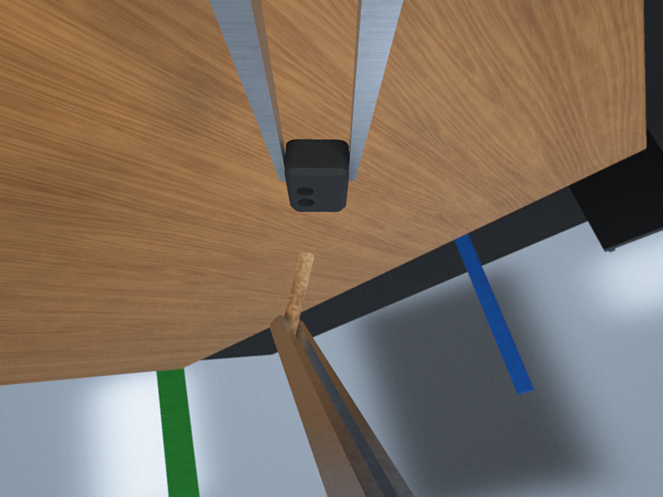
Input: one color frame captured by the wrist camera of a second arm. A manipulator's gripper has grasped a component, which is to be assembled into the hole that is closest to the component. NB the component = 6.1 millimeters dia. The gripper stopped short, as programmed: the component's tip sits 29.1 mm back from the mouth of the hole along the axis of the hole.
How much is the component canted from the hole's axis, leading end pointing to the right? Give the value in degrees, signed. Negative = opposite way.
12

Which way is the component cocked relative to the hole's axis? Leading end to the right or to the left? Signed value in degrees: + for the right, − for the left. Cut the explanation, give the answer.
12

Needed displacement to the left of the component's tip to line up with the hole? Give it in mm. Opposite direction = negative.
2

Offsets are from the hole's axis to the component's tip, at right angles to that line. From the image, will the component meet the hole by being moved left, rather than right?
Yes

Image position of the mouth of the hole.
(305, 191)

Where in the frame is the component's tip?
(307, 255)

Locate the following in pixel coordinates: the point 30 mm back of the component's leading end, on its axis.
(290, 324)

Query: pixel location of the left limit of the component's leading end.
(300, 253)

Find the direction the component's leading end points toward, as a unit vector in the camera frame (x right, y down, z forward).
[0.20, -0.91, 0.36]

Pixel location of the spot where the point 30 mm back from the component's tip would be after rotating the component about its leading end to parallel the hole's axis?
(305, 326)

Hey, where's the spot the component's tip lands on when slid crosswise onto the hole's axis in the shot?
(303, 253)
